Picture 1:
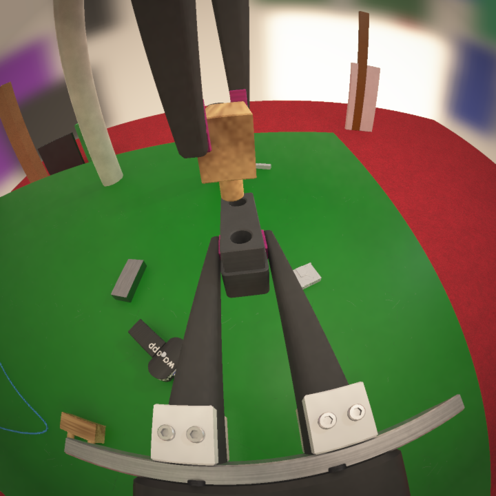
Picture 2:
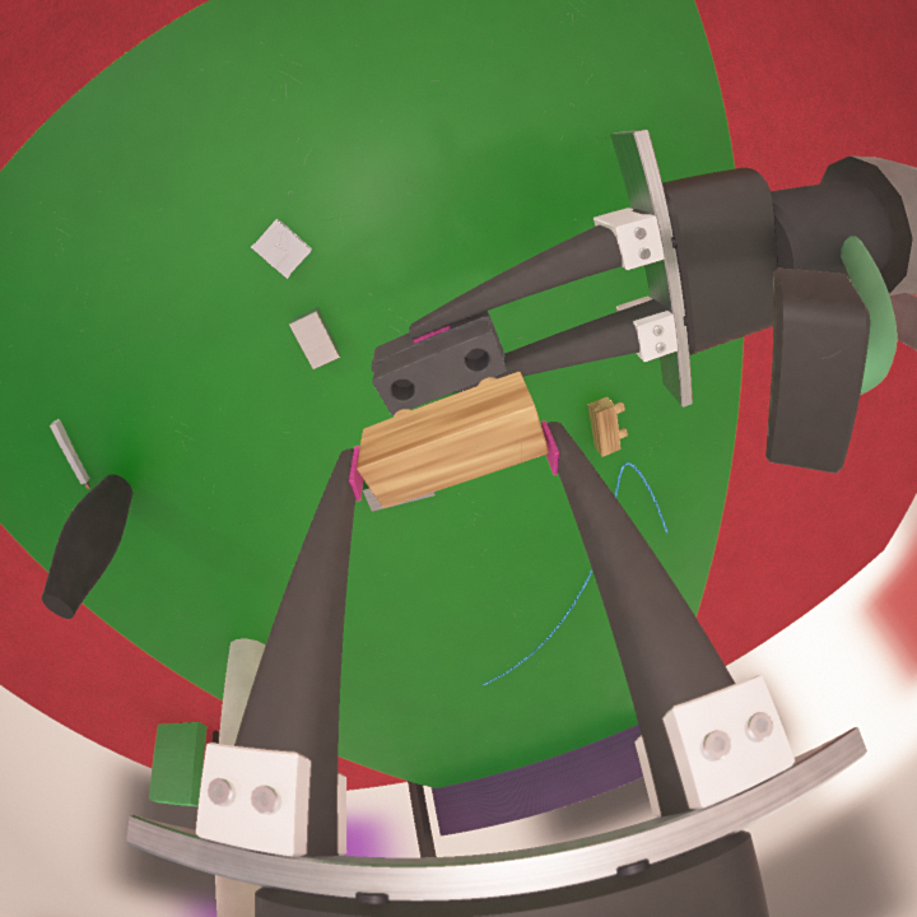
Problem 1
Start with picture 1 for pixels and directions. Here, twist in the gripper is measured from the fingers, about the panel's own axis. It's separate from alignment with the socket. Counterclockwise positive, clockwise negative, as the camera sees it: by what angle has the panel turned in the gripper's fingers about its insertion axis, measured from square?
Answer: 14.7°
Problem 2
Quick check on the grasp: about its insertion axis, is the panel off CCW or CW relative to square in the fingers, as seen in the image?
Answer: CCW
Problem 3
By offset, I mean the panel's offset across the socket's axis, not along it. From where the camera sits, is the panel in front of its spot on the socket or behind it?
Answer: in front
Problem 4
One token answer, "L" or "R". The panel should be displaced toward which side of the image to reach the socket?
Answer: R
